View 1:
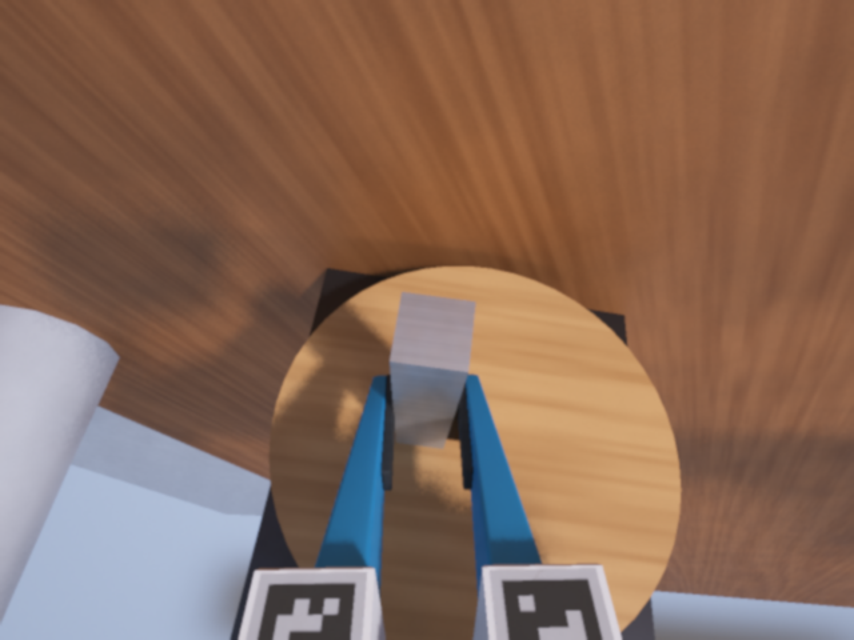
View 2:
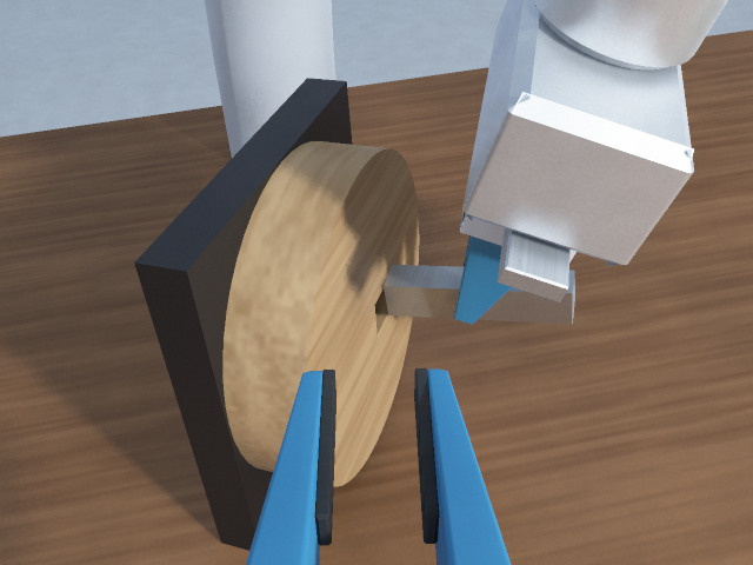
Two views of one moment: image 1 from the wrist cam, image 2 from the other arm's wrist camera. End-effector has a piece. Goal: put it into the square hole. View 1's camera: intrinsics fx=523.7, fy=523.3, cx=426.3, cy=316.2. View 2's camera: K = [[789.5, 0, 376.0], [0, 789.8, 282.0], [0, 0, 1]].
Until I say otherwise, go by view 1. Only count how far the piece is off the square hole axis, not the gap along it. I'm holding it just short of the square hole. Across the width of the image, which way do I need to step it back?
To the right.
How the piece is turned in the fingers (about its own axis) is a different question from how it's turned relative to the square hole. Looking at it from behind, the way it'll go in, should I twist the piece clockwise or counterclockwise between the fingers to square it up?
counterclockwise
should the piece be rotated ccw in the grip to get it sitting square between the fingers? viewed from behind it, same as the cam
yes
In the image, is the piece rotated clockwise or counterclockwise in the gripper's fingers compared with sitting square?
clockwise
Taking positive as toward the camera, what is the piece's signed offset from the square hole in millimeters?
+5.6 mm
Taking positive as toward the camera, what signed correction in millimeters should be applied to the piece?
-5.6 mm
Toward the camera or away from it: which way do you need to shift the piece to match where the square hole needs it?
Away
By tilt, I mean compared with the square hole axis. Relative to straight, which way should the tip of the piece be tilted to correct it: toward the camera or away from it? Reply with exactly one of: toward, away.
toward
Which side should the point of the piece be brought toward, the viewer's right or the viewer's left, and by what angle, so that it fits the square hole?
The viewer's left, 2°
